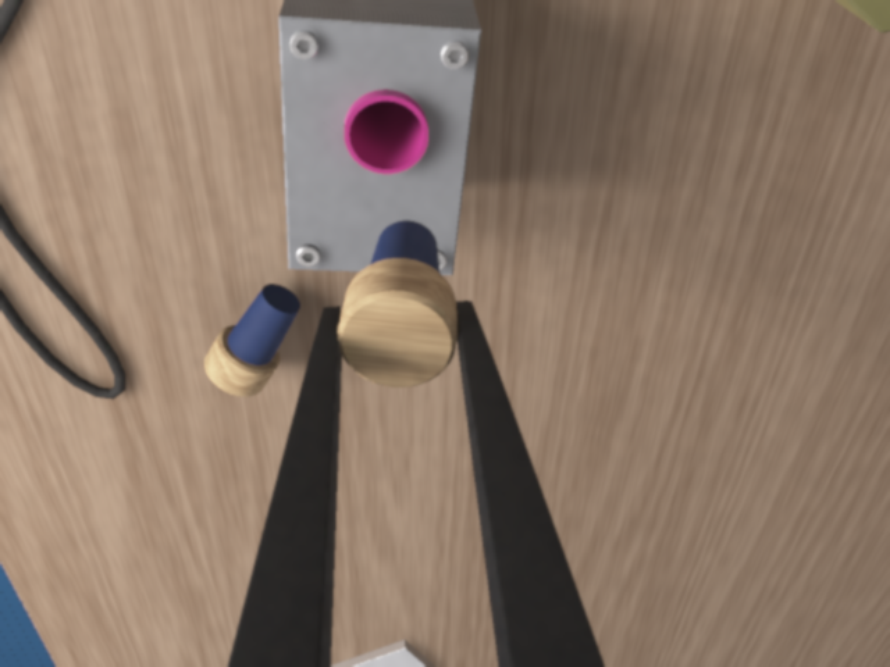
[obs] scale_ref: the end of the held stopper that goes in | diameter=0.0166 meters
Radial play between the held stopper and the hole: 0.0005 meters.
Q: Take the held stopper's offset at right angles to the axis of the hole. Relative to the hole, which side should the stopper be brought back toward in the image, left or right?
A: Left

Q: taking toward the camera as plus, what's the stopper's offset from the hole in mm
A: -19 mm

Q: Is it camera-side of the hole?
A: No.

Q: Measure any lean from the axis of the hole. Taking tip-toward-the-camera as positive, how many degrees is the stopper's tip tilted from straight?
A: -4 degrees

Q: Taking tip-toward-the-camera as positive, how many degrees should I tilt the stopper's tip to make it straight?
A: 4 degrees

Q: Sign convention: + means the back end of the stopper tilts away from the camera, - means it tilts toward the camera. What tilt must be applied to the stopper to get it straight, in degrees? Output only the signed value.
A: +4

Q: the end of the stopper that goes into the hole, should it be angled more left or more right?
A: left
